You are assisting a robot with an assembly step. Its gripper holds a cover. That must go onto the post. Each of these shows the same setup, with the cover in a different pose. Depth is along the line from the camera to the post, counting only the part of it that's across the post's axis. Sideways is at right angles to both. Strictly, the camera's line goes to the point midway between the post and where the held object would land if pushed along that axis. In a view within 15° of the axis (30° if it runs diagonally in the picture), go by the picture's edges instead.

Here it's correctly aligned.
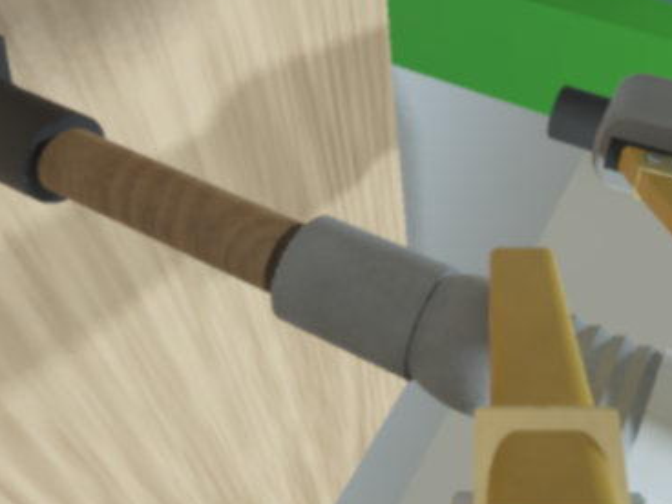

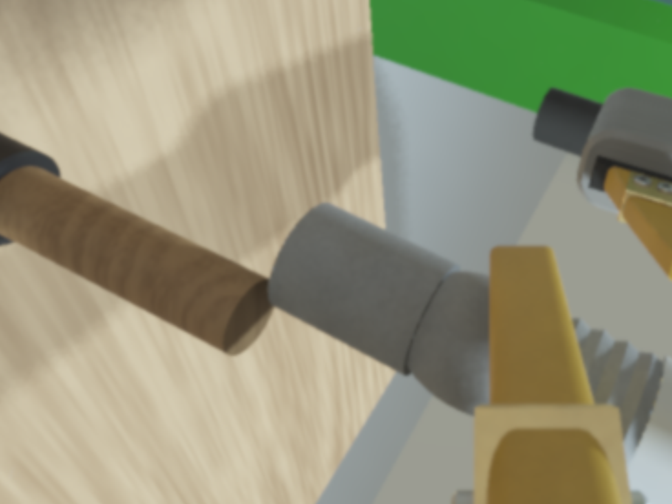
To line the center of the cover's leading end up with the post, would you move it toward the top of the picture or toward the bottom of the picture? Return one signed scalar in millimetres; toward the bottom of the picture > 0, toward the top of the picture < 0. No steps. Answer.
11
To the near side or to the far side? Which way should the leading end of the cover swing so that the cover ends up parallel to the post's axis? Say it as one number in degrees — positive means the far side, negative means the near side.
4
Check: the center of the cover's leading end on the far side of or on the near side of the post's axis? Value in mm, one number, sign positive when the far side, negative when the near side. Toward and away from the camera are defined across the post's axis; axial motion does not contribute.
1

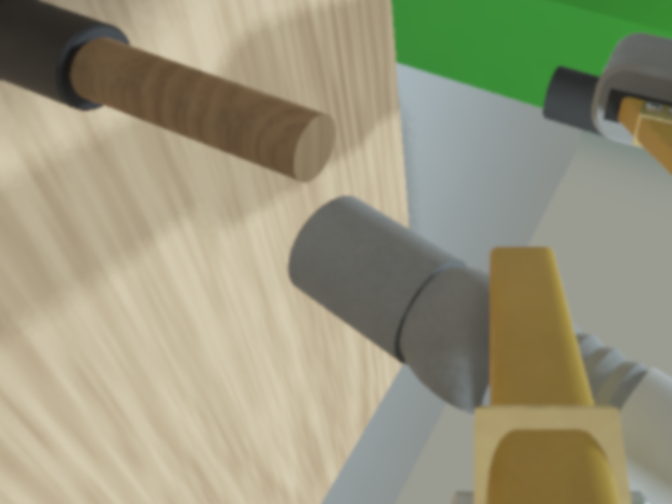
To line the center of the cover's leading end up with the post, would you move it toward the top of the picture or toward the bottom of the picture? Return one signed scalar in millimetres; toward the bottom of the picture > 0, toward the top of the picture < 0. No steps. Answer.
-13
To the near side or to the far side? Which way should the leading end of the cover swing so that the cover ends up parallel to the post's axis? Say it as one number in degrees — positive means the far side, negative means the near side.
-10
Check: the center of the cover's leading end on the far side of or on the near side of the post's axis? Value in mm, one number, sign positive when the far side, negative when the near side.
4

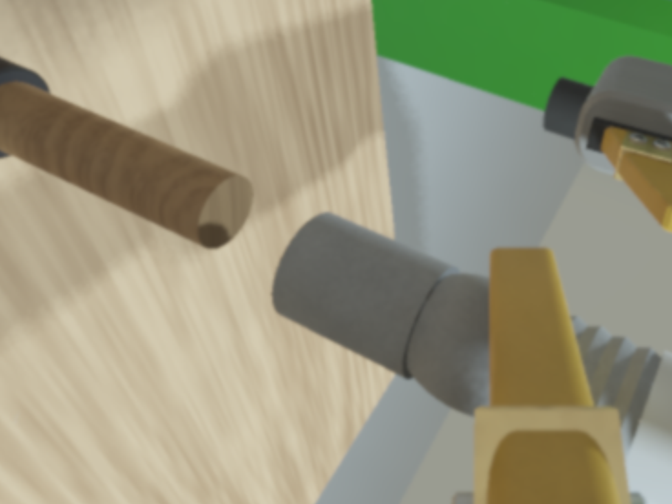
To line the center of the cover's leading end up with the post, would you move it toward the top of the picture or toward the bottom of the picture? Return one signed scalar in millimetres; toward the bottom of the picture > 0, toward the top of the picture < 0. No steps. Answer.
-2
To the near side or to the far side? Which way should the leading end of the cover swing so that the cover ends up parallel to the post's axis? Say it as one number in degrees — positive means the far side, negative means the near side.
0
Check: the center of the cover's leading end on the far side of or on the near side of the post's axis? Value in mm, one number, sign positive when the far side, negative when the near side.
9

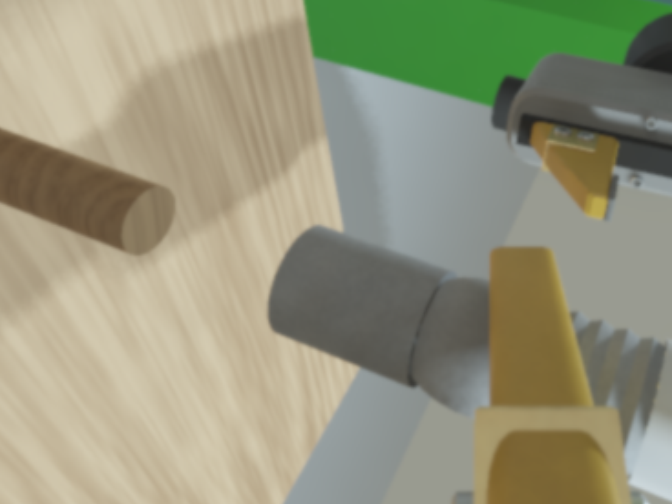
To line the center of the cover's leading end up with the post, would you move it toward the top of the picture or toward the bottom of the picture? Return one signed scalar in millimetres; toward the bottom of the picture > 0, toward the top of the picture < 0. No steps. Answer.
0
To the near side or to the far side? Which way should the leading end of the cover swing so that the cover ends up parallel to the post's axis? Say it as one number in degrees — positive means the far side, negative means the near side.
0
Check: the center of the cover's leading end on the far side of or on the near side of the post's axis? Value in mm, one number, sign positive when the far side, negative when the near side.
0

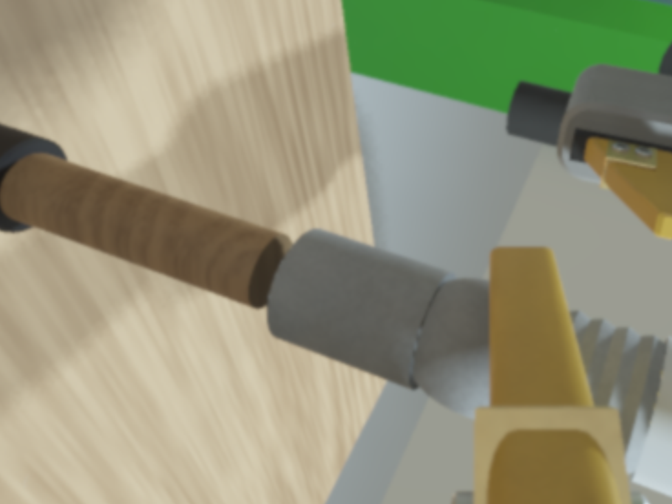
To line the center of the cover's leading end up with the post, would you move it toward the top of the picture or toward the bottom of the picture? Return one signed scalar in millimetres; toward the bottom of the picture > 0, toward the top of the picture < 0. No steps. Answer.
0
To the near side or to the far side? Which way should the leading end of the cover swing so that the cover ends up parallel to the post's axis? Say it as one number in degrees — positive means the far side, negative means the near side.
0
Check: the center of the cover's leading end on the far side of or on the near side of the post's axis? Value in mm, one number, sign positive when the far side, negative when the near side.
0

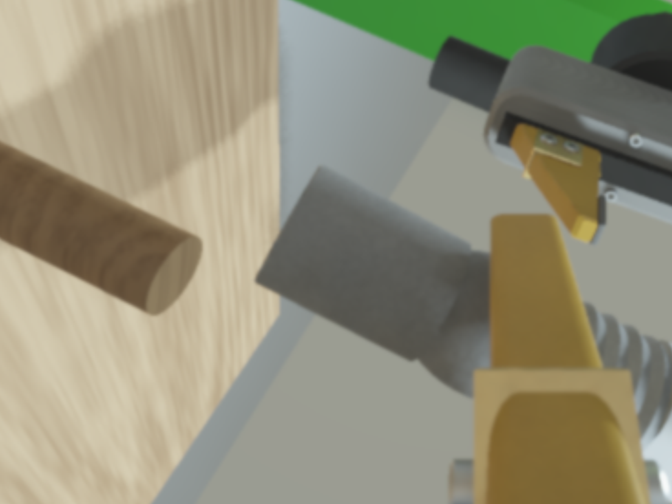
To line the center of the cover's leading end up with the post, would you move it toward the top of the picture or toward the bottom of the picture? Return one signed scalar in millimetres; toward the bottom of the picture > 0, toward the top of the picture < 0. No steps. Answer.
12
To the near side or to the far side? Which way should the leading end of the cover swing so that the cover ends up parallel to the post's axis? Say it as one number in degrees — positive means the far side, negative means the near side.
15
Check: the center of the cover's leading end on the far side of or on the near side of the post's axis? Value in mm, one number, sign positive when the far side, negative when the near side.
-9

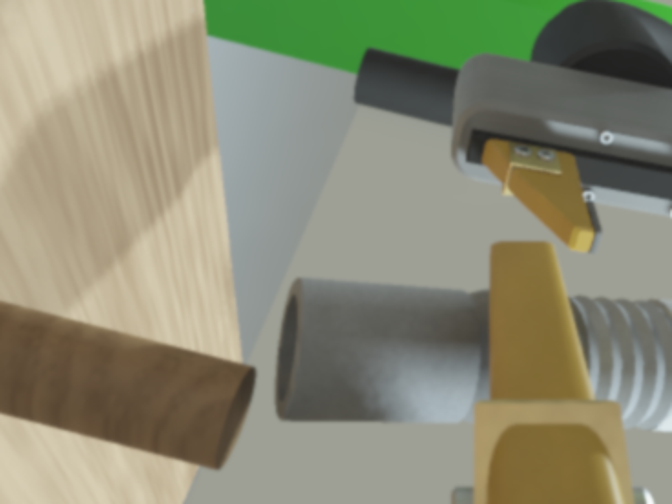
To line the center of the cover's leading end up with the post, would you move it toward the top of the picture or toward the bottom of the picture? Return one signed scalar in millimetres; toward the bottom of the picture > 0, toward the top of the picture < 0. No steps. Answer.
9
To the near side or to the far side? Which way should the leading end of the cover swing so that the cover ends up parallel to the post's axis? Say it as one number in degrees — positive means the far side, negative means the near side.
17
